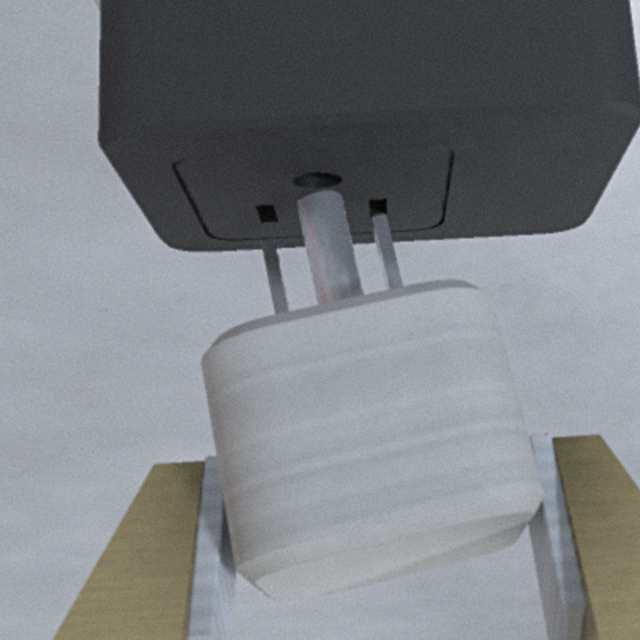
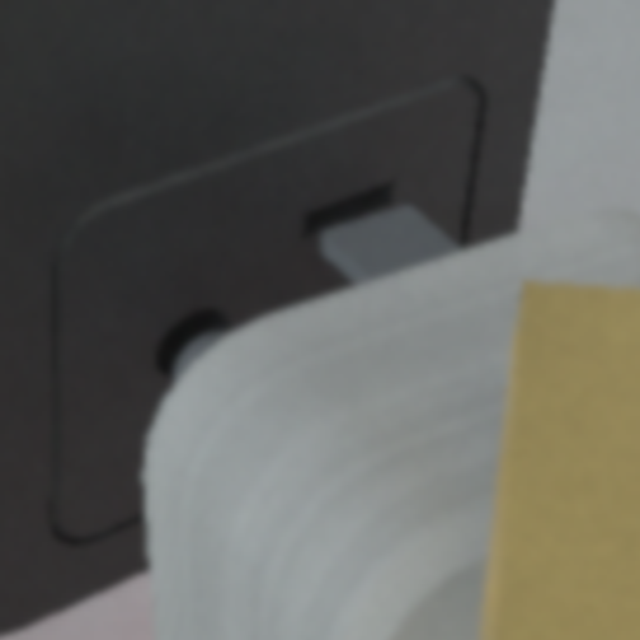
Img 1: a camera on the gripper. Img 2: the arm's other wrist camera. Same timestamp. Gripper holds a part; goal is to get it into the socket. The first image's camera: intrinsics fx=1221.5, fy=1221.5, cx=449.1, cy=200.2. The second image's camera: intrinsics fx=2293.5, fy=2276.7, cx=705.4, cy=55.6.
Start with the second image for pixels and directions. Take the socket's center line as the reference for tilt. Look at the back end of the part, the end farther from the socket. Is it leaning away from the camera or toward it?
Toward it

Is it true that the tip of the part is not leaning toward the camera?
Yes
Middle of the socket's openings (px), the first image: (320, 197)
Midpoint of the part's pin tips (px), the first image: (321, 217)
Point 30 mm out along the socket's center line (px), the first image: (331, 473)
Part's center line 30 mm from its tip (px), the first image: (380, 486)
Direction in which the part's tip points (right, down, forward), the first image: [-0.24, -0.90, 0.37]
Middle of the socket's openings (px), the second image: (273, 310)
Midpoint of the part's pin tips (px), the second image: (292, 332)
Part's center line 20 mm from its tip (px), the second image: (460, 503)
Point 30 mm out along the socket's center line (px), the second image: (566, 618)
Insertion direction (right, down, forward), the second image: [-0.65, -0.52, 0.55]
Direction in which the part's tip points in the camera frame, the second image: [-0.60, -0.41, 0.69]
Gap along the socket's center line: 2 mm
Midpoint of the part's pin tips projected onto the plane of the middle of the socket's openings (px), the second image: (271, 310)
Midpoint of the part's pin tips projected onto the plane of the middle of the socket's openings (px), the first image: (321, 196)

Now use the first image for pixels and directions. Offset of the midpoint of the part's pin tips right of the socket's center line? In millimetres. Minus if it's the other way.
0

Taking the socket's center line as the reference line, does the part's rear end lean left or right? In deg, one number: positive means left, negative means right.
-9

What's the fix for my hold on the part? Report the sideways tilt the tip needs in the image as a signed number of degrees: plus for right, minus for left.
9°
